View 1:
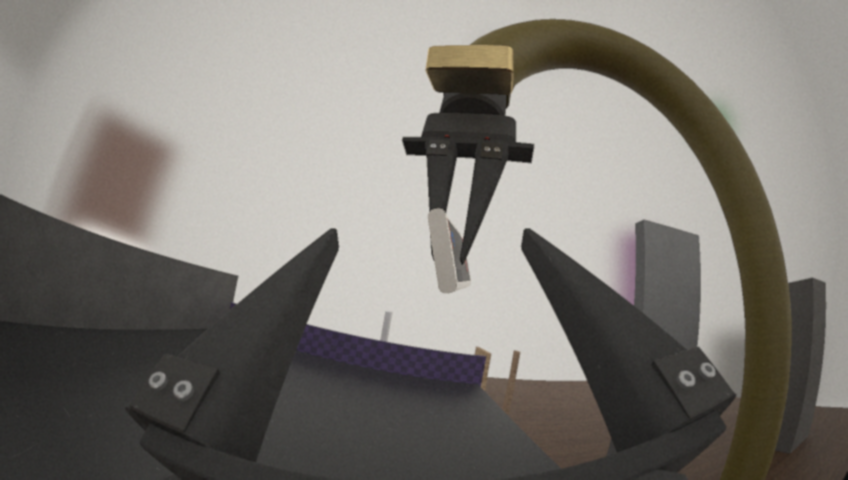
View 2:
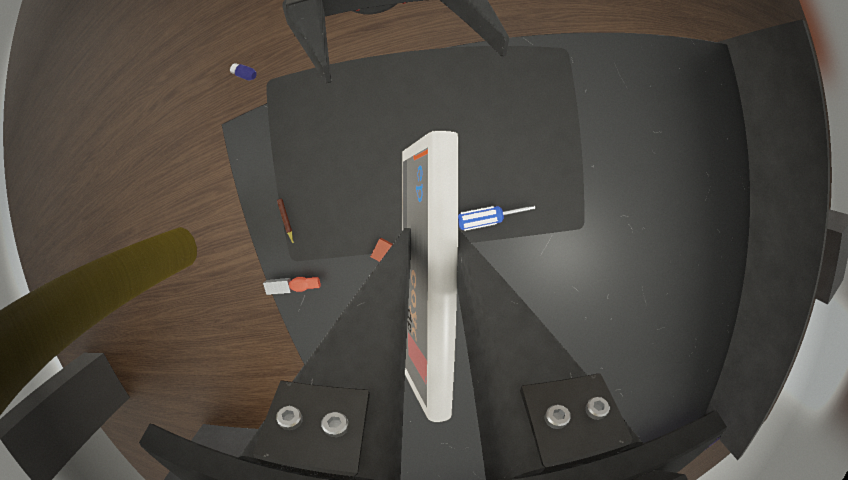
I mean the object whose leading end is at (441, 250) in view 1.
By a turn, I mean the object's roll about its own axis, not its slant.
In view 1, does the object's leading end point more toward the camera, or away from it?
Toward

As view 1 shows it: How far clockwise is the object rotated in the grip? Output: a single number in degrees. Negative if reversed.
-16.6
